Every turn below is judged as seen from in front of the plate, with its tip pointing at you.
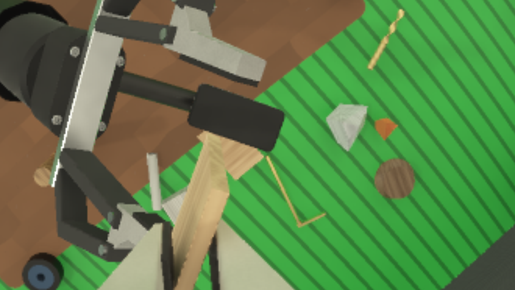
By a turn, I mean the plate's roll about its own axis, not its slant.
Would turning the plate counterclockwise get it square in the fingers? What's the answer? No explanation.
No
